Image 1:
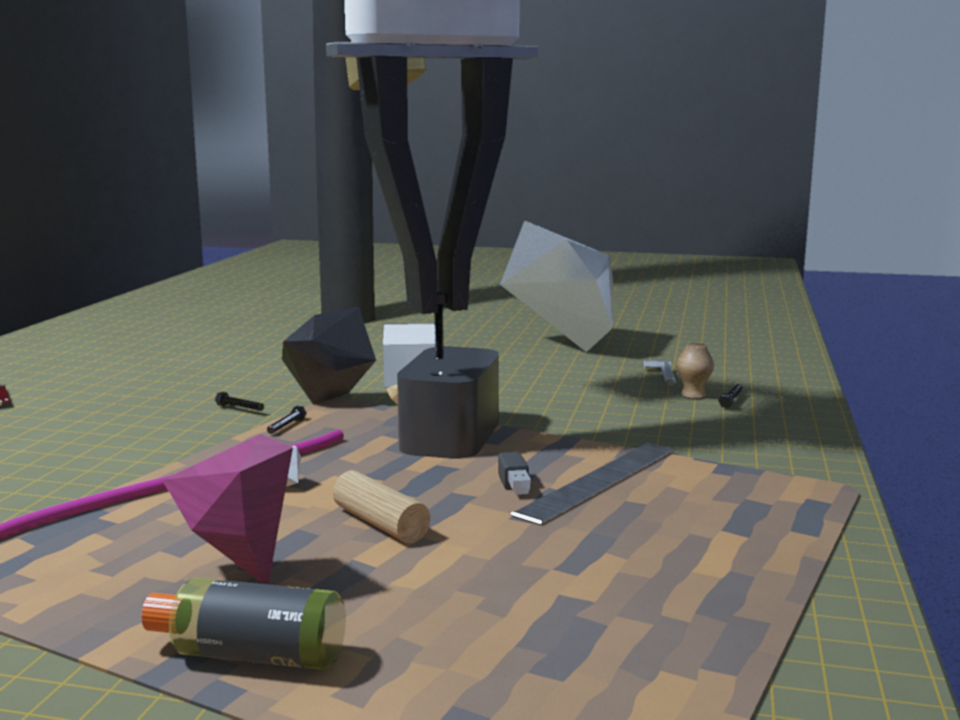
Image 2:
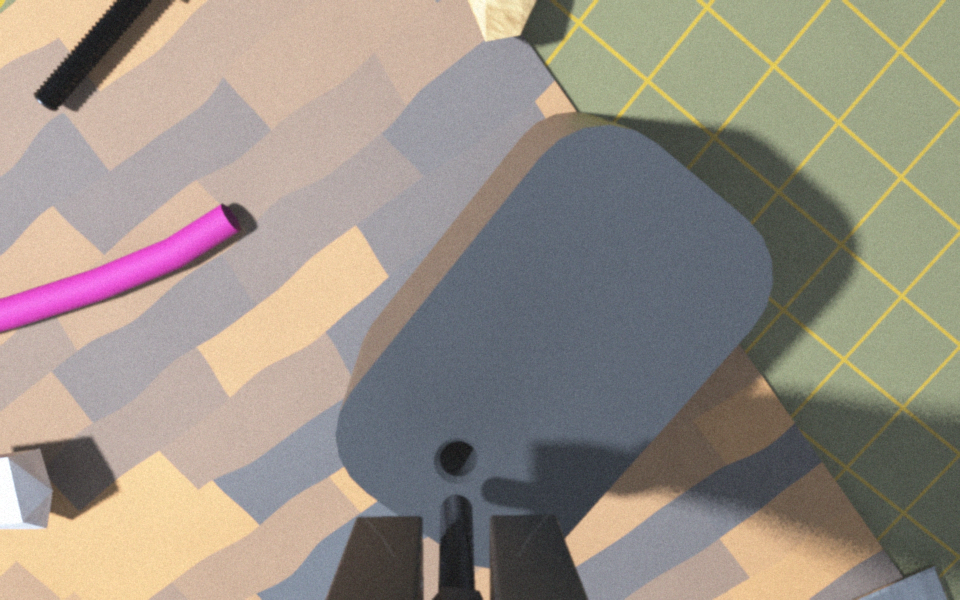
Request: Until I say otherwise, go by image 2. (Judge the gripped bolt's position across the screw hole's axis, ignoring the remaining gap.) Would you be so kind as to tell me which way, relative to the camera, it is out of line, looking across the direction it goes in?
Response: Away from the camera
